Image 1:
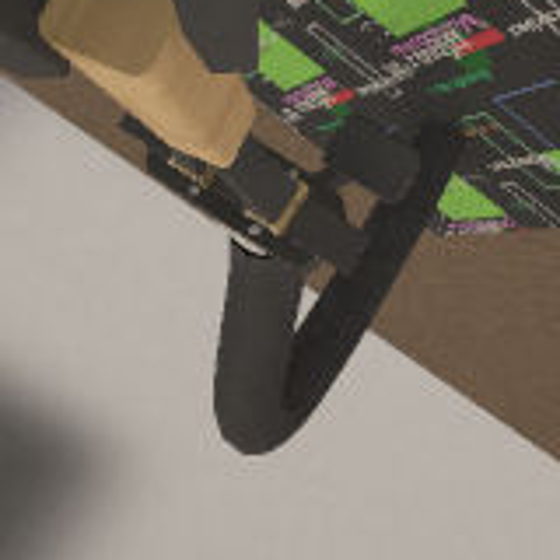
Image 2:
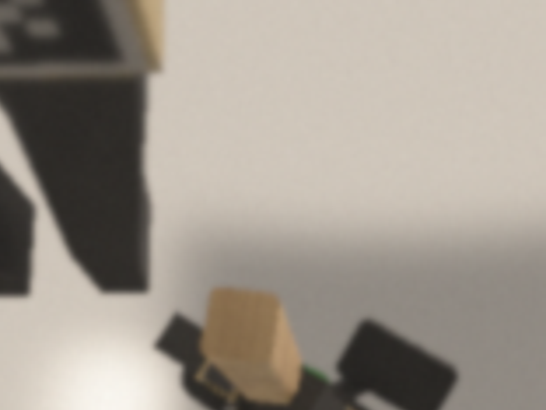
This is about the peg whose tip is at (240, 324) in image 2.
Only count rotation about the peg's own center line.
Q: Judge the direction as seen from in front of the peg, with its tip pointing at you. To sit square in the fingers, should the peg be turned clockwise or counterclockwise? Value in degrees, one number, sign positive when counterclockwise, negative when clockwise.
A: -25
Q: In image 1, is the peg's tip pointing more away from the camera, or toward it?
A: away
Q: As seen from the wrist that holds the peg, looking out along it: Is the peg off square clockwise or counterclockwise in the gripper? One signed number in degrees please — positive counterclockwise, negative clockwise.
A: -25
